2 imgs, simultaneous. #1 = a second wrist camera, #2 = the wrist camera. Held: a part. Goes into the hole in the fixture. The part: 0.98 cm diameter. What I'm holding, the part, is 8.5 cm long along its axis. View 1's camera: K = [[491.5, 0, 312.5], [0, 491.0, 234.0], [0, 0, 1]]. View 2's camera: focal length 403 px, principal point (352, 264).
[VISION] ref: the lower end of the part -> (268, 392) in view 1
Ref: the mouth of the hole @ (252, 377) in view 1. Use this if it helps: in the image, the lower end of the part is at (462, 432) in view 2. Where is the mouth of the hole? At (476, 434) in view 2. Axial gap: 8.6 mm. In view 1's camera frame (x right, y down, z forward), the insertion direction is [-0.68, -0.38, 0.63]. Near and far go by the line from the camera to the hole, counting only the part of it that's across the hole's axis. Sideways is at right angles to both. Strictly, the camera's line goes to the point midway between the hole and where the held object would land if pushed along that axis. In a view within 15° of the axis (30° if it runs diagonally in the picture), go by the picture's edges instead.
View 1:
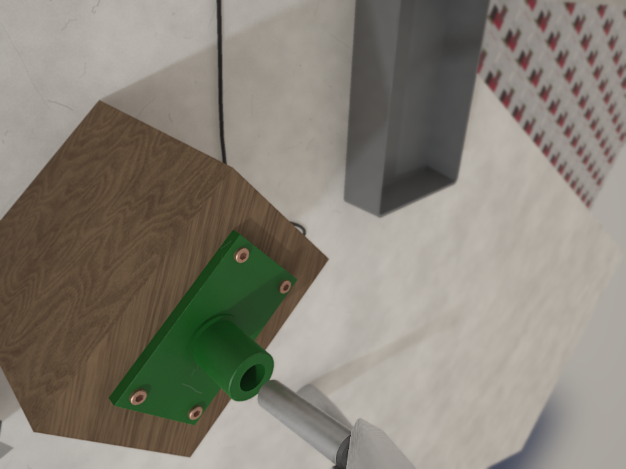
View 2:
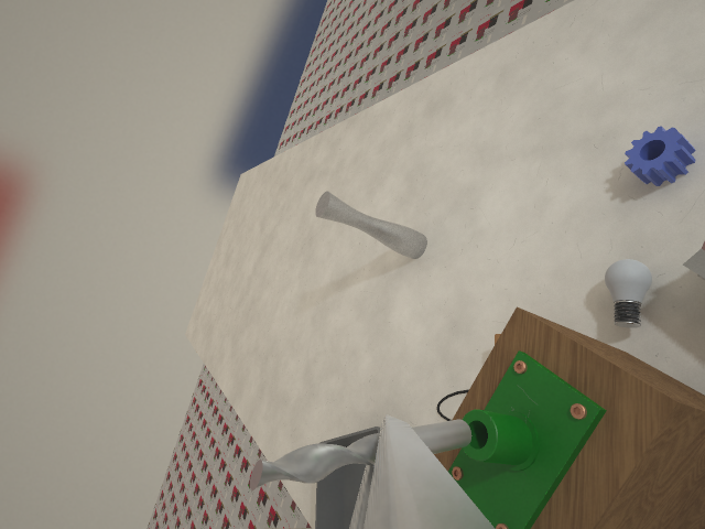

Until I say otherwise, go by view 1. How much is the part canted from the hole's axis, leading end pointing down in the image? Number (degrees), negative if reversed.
5
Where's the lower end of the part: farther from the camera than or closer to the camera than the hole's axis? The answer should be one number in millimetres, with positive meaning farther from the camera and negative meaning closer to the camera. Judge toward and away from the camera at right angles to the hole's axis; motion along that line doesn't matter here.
0
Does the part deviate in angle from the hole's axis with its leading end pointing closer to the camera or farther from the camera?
Farther
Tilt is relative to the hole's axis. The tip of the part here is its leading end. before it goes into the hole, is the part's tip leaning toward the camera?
no
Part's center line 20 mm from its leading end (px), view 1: (307, 421)
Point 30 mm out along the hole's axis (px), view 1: (313, 434)
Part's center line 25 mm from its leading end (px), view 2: (417, 441)
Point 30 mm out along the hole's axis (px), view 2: (421, 426)
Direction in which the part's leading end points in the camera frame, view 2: [0.78, 0.13, 0.61]
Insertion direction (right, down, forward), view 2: [0.82, 0.31, 0.49]
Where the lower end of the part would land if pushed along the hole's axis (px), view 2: (477, 434)
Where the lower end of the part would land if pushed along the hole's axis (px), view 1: (252, 377)
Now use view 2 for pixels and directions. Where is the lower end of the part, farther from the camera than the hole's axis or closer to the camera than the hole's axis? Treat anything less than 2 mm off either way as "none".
none
